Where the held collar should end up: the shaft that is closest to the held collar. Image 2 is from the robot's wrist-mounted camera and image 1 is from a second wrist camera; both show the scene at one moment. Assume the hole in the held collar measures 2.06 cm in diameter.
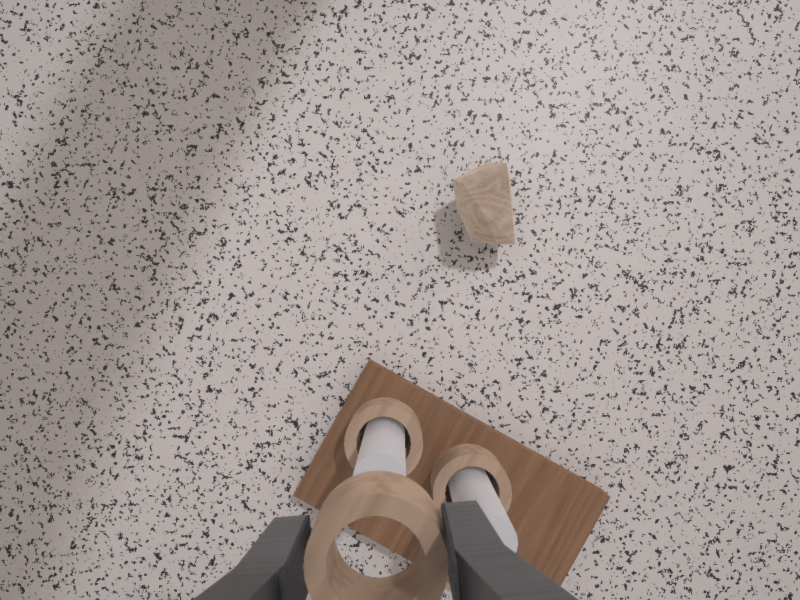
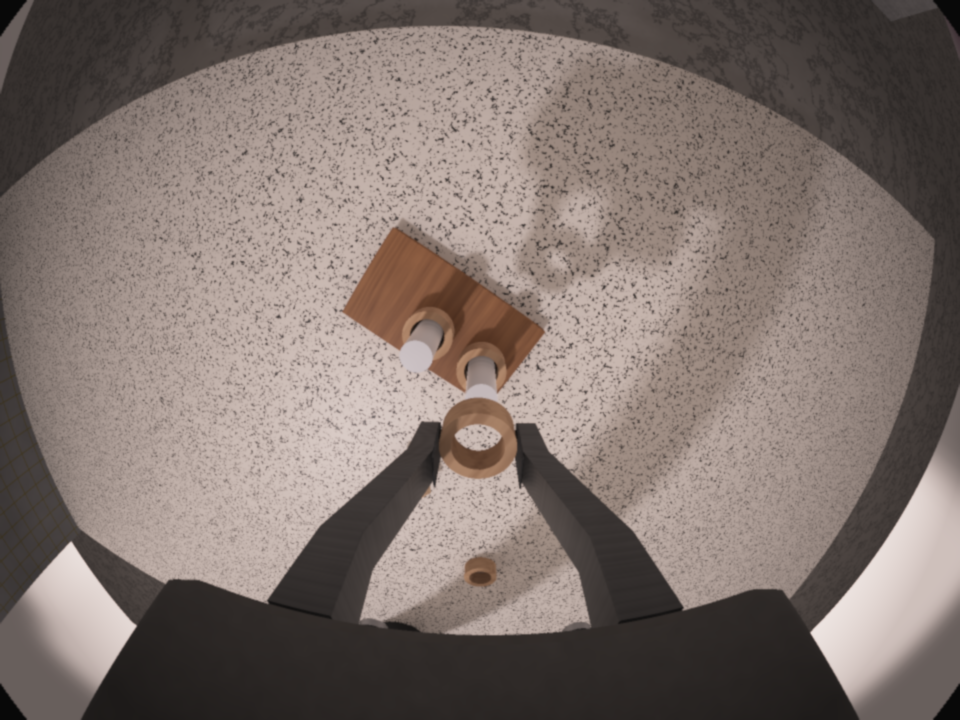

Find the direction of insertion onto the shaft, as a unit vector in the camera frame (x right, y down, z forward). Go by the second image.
[0.00, -0.32, 0.95]
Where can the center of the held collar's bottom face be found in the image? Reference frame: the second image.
(478, 429)
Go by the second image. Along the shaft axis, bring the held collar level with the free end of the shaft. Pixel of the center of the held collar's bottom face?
(478, 397)
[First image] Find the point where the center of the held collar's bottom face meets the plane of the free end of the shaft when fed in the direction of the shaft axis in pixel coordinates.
(383, 482)
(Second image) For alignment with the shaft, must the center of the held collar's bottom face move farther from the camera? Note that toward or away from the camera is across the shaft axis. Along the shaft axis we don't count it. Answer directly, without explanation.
Yes
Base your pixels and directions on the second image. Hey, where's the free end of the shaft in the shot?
(481, 399)
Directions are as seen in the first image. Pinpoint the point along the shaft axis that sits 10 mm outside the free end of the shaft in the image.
(377, 493)
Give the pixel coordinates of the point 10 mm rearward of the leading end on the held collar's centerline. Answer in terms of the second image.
(478, 442)
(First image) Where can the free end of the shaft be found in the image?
(379, 480)
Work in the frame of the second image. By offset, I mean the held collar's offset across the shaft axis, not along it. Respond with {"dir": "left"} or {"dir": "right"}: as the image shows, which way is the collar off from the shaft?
{"dir": "left"}
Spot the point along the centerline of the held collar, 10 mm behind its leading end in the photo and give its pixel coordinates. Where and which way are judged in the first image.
(376, 555)
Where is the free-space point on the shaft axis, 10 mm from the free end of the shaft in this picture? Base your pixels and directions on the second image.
(481, 408)
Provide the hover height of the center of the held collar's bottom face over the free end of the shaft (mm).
32.0
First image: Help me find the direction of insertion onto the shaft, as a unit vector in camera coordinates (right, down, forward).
[0.00, 0.00, 1.00]
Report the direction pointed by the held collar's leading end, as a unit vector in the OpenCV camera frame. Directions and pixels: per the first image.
[0.00, 0.00, 1.00]
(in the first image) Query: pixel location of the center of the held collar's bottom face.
(378, 533)
